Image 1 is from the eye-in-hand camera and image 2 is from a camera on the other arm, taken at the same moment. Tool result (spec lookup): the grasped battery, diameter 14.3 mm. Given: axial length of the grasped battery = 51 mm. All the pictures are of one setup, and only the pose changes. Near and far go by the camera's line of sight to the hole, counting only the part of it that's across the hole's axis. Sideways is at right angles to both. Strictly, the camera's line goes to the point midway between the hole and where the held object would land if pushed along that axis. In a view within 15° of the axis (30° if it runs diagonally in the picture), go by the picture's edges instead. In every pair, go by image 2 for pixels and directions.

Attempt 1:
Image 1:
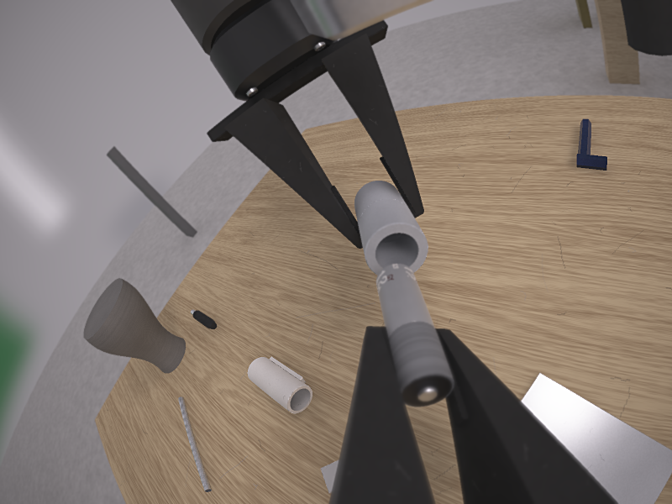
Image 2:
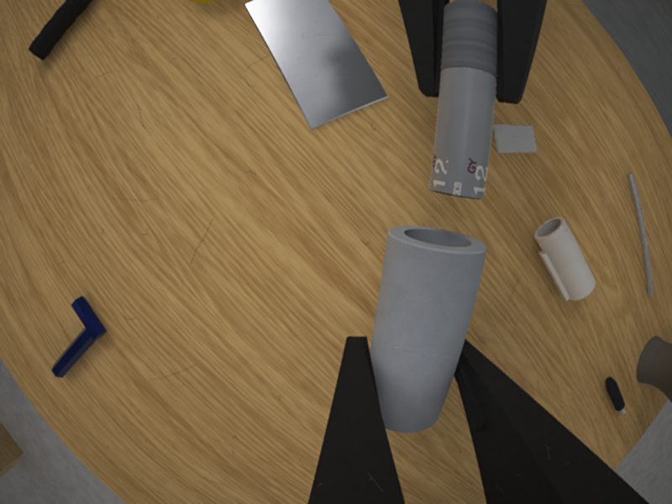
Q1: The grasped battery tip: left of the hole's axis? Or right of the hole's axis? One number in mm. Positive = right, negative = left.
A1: 2.9

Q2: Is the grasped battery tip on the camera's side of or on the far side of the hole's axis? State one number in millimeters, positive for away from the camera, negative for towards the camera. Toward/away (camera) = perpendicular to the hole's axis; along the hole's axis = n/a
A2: 4.8

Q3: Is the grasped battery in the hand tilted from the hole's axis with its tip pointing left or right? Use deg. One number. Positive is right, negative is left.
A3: 0
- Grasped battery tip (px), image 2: (456, 194)

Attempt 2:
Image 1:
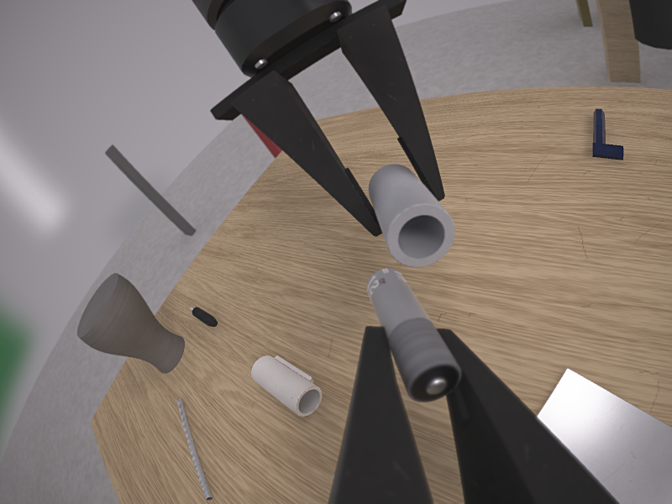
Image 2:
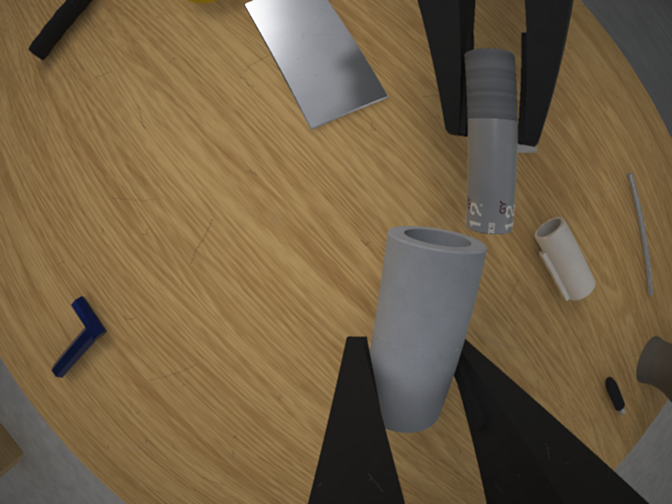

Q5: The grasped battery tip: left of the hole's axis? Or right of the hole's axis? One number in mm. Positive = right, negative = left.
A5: 13.2

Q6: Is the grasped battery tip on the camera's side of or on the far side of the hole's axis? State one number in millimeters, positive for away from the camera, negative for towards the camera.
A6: 17.6

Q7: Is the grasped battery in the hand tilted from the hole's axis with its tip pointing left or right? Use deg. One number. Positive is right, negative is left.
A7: 6
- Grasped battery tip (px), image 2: (488, 228)

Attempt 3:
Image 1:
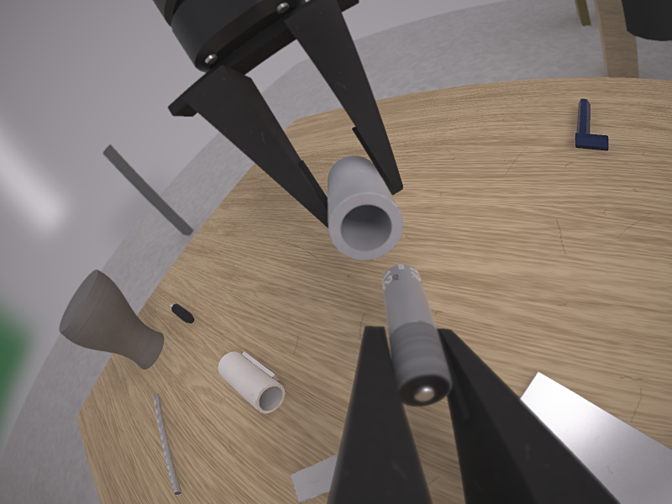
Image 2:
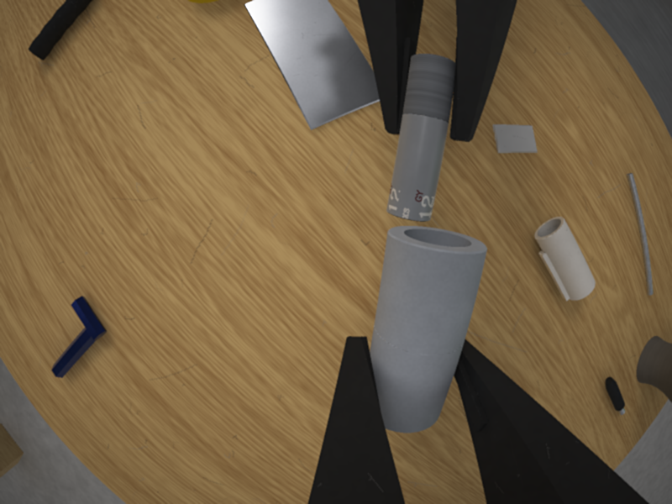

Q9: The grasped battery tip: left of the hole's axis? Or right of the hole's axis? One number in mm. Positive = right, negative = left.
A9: -9.0

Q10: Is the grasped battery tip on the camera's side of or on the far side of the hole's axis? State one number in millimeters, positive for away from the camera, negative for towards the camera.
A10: 23.1

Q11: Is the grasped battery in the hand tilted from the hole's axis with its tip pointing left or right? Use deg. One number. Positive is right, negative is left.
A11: -4
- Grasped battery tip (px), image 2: (408, 215)

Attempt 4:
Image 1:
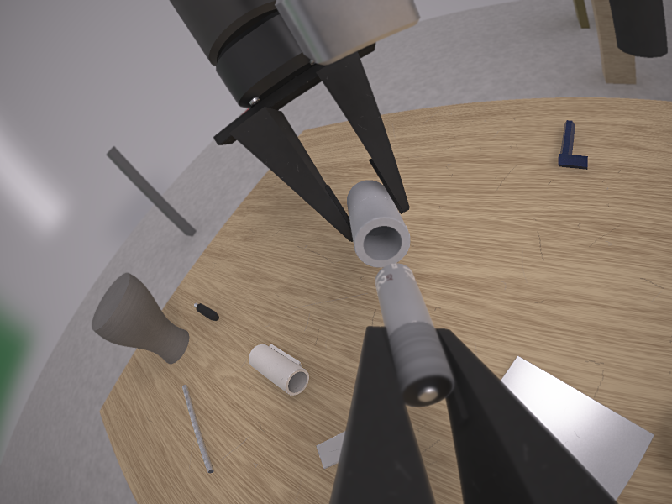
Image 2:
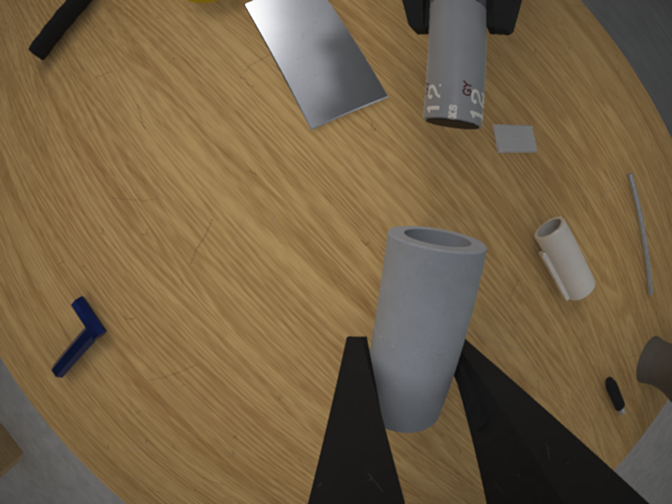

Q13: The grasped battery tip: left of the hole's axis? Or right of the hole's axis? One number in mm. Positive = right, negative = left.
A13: 0.0

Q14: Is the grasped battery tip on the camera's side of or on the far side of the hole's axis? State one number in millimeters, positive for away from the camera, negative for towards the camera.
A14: 0.0

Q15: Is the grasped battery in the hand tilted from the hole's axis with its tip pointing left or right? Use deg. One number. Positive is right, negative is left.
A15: 0
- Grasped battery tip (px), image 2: (452, 124)
